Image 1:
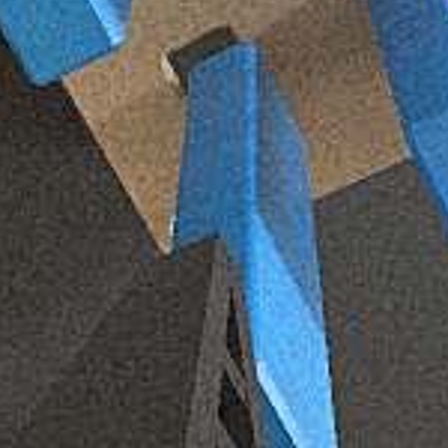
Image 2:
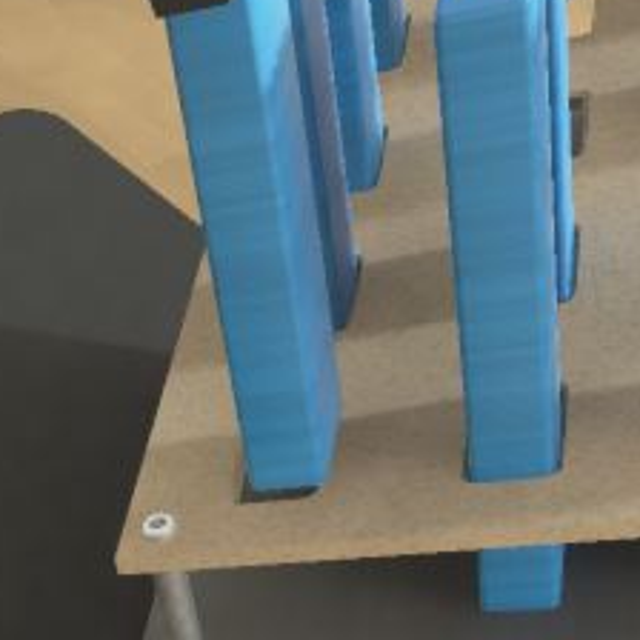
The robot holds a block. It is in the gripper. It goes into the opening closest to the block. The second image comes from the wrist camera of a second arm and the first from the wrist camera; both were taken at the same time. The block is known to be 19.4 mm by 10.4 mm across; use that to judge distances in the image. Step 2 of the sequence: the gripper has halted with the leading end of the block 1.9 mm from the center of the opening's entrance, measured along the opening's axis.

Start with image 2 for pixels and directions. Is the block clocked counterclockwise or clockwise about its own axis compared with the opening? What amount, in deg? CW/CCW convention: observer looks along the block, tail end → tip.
Clockwise, 1°

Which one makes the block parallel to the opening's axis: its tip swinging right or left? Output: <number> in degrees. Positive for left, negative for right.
0

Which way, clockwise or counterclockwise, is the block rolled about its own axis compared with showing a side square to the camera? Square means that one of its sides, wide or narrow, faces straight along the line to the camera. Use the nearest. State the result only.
Clockwise

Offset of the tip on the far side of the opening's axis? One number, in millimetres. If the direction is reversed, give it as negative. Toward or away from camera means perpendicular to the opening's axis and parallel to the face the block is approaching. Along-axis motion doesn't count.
-2

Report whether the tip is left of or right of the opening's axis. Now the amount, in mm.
Right, 2 mm

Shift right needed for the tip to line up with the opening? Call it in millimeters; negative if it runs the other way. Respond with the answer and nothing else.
-2
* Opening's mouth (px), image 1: [225, 99]
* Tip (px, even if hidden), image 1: [248, 106]
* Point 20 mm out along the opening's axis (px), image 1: [223, 152]
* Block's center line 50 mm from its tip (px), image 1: [249, 265]
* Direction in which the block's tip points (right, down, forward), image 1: [-0.02, -0.34, 0.94]
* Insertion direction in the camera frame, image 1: [-0.02, -0.34, 0.94]
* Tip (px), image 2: [297, 449]
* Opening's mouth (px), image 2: [280, 454]
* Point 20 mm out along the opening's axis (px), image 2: [260, 334]
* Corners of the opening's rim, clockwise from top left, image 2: [252, 416], [328, 408], [311, 494], [231, 501]
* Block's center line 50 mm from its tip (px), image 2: [244, 116]
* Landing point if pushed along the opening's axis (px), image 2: [299, 460]
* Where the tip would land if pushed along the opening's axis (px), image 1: [248, 101]
